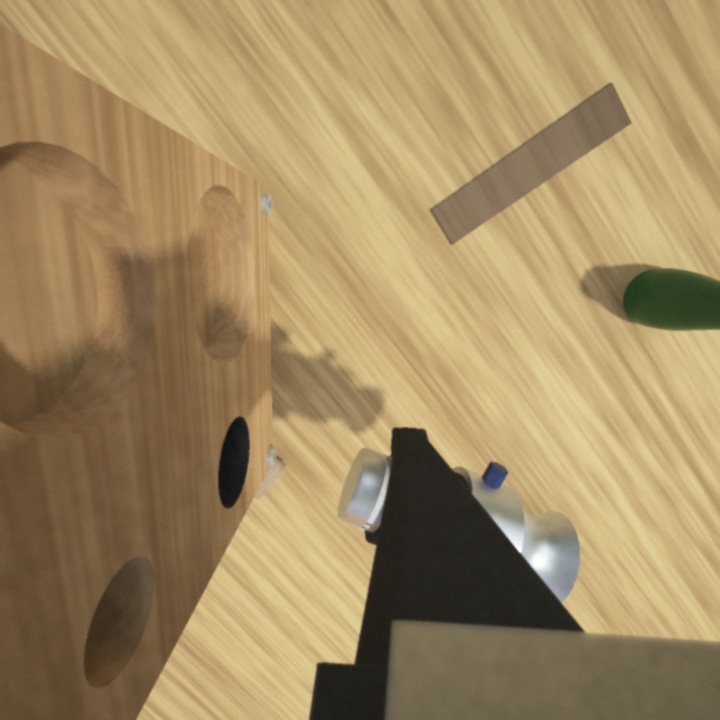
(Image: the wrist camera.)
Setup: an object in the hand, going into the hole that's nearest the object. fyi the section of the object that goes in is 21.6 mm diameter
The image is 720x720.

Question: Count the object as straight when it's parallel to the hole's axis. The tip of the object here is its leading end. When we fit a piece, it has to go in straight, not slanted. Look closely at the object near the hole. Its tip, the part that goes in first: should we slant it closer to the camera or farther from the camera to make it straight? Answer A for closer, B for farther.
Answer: B
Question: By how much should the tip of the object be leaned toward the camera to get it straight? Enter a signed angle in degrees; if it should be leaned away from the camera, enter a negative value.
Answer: -12.4°
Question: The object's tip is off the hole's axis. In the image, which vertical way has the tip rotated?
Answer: Up
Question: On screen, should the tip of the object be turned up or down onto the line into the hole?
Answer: down
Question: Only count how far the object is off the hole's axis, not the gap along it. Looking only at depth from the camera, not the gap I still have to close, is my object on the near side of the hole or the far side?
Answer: It's on the far side.
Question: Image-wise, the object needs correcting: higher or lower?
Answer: Higher
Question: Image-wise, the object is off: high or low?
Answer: Low
